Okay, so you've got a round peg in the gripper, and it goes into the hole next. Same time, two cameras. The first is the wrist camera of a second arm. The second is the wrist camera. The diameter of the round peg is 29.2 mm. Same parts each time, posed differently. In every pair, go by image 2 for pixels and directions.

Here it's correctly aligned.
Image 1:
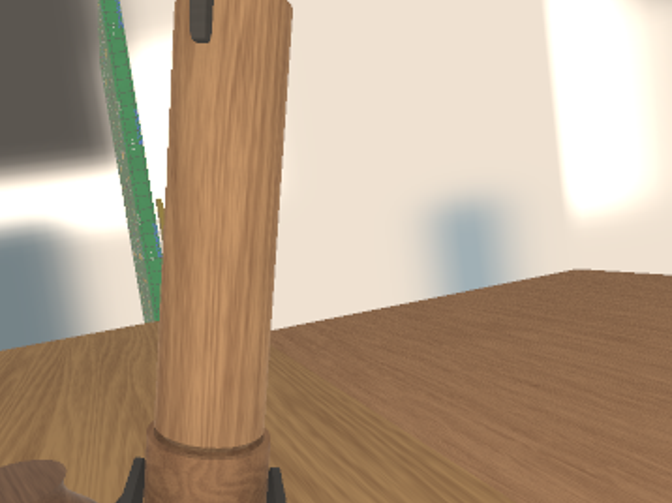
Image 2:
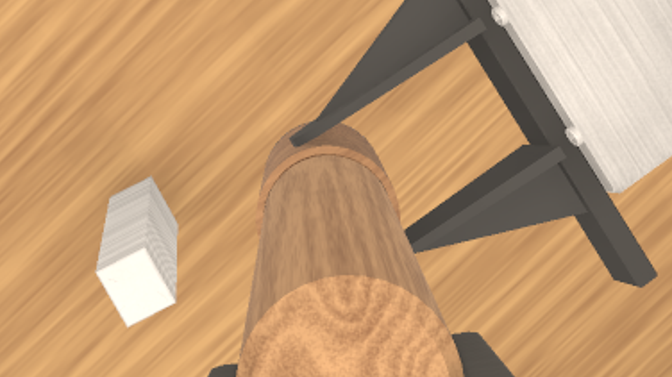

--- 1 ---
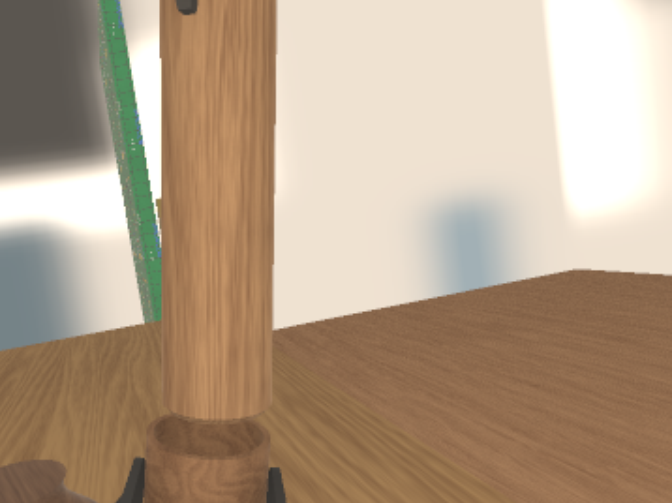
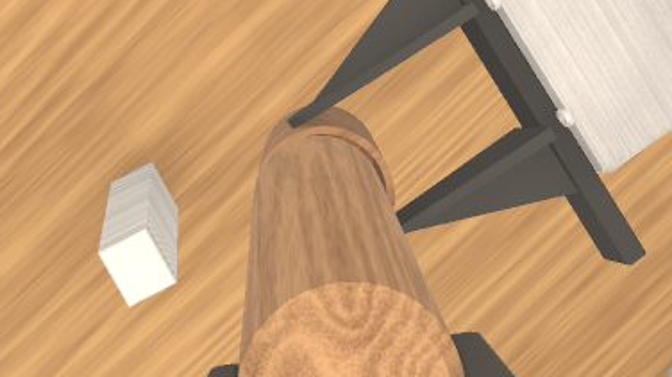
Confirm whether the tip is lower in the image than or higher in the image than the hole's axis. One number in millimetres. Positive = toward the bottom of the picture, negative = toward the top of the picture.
-1.0
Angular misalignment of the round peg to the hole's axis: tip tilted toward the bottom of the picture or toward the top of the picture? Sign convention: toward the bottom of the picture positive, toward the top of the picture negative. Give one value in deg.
-2.8
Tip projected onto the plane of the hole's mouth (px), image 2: [317, 192]
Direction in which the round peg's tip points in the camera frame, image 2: [-0.02, -0.01, 1.00]
